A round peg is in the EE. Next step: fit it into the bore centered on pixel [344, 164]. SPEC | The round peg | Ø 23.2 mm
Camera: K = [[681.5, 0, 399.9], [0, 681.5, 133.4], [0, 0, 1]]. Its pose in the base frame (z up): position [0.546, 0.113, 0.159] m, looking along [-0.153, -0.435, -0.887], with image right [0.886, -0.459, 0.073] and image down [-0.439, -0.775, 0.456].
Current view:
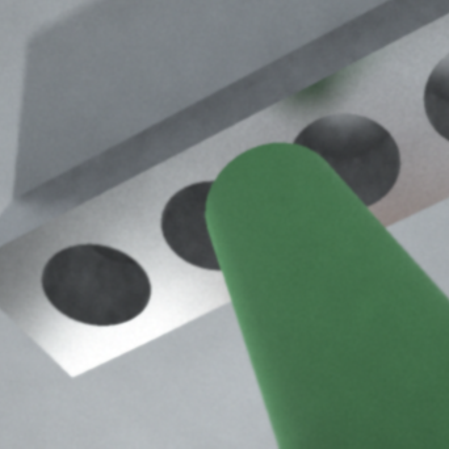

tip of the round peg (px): [275, 207]
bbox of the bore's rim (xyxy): [288, 113, 400, 211]
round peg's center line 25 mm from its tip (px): [314, 274]
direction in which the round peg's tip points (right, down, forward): [-0.38, -0.28, 0.88]
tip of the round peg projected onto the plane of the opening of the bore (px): [288, 126]
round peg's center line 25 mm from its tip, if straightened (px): [259, 306]

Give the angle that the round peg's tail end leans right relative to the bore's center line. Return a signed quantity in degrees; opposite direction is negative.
17

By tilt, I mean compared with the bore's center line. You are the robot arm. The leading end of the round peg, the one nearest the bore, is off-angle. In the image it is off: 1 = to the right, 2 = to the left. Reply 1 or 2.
2

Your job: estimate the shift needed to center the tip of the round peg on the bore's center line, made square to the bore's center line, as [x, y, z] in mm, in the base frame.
[5.8, -13.7, 0.0]

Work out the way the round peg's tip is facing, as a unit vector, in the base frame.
[-0.35, 0.01, -0.94]

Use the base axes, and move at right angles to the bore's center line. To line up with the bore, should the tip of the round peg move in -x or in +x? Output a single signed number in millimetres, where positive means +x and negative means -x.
5.8

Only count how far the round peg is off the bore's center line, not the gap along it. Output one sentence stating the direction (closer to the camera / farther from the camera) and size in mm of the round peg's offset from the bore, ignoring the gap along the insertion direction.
The round peg is 8.1 mm closer to the camera.

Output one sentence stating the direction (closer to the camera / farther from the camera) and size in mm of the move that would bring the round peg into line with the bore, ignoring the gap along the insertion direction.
Move it 8.1 mm farther from the camera.

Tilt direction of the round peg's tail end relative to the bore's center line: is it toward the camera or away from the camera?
toward

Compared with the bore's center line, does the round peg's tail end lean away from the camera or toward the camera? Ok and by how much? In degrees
toward, 12 deg

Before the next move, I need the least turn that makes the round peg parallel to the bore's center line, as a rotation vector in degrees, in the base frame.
[0, -20, 0]
